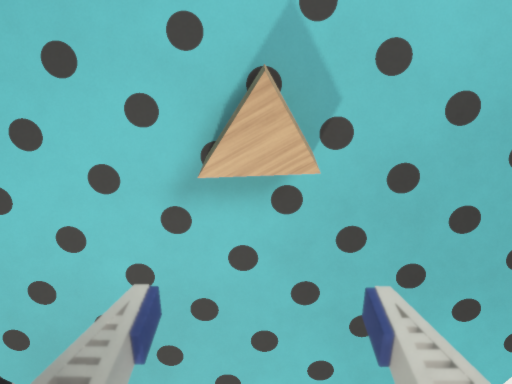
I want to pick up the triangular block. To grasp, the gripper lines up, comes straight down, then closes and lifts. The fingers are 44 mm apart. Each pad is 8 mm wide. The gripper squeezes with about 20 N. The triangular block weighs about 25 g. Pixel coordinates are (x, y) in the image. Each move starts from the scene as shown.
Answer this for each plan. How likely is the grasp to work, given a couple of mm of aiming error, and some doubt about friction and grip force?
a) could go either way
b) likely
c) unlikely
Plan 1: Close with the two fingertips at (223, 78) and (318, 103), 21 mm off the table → a
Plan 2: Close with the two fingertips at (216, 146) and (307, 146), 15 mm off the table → c
